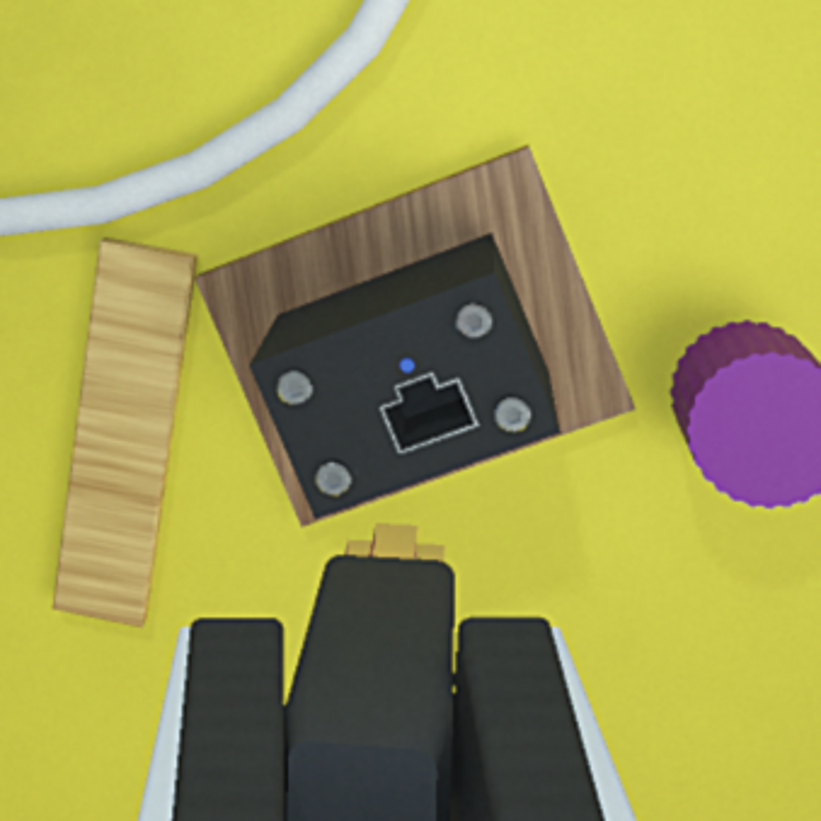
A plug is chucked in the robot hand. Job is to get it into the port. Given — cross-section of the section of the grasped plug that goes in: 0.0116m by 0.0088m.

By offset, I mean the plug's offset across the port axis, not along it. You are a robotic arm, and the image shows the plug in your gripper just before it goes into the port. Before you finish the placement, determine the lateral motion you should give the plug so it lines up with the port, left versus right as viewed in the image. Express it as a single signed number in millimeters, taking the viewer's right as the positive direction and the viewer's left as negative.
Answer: +2.0 mm
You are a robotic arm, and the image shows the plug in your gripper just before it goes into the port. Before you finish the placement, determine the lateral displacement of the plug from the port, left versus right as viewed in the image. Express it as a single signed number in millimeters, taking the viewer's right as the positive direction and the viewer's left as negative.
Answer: -2.0 mm
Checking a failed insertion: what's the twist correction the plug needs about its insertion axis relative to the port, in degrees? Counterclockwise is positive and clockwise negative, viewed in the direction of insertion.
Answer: 23°
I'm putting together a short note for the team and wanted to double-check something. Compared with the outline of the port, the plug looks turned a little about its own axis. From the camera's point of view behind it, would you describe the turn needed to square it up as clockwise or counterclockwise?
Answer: Counterclockwise
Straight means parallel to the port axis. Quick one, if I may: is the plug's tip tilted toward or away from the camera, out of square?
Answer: Away
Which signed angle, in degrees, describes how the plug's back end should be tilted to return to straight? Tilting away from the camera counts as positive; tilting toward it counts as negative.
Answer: +4°
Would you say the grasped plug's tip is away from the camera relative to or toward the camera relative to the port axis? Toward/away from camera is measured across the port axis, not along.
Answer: away
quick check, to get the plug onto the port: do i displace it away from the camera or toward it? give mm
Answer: toward the camera, 4.0 mm
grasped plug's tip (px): (395, 568)
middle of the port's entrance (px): (428, 416)
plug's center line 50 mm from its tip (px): (364, 794)
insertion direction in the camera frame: [0.12, -0.13, 0.98]
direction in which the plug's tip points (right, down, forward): [0.12, -0.06, 0.99]
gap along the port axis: 44.4 mm
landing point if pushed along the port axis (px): (412, 439)
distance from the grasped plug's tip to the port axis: 4.4 mm
